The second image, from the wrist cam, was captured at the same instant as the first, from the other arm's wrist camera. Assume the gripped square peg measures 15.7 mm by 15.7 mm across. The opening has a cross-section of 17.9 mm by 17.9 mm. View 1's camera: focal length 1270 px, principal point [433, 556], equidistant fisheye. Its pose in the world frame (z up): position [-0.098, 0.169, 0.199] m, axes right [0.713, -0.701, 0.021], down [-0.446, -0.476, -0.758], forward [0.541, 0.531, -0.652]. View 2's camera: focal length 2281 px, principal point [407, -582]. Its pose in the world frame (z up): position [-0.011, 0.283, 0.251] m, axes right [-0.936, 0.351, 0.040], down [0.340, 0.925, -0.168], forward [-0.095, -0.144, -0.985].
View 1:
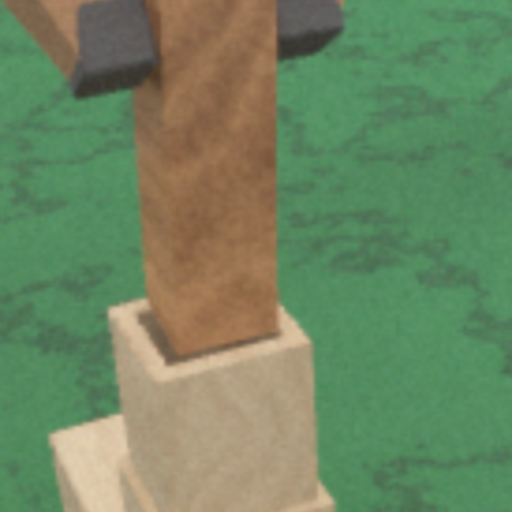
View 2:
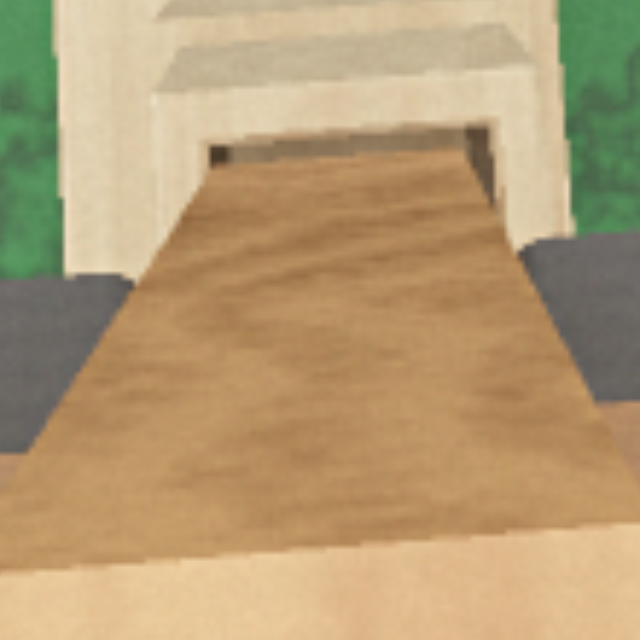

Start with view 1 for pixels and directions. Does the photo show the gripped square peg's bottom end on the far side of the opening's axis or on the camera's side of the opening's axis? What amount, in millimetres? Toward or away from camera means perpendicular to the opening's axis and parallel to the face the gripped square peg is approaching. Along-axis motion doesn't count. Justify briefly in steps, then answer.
Tip at [211, 317], opening at [206, 322]
Gap along the axis ≈ 0.7 mm
Pushed straight in, it lands at [211, 321]
Its miss has a component of 1.0 px away from the camera
Scale that way ≈ 3.23 px/mm
Offset = 1.0 / 3.23 = 0.3 mm
Final answer: 0.3 mm to the far side
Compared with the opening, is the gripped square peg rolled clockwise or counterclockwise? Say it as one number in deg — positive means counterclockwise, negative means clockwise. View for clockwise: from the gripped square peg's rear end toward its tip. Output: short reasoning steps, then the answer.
Across its tip, its midline runs from [162, 328] to [259, 305]
Matched to the opening, that would run from [162, 328] to [259, 305]
So it's rolled about 0°
Final answer: 0
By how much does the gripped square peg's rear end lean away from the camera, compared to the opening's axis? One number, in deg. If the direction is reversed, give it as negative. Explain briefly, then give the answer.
If it were straight, the gripped square peg would be seen about 60° from end-on
It's seen about 57° from end-on
Its rear end leans 60 - 57 = 3° towards the camera, so its tip points away from the camera
Final answer: -3
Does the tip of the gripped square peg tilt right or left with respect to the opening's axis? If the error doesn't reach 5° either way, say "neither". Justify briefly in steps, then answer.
Tip at [211, 317]
30 mm back along its center line: [203, 138]
If it were straight, that would be at [197, 135]
The difference has a component of 6.3 px right
At about 7.11 px/mm, that's 6.3 / 7.11 = 0.9 mm
Its rear end leans asin(0.9 / 30) = 2° that way, so its tip points left
Final answer: neither
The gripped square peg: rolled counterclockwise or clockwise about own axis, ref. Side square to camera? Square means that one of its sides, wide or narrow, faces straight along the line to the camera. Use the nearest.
Counterclockwise
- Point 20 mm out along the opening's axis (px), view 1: [196, 204]
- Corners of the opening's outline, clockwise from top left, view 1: [134, 311], [240, 284], [282, 335], [168, 364]
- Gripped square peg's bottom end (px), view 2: [344, 288]
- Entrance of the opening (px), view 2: [359, 284]
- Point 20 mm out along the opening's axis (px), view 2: [366, 361]
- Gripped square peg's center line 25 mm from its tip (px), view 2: [342, 360]
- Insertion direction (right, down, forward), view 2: [-0.04, 0.17, 0.99]
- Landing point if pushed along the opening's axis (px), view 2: [344, 286]
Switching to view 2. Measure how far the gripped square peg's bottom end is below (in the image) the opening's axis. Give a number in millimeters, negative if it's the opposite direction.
+0.1
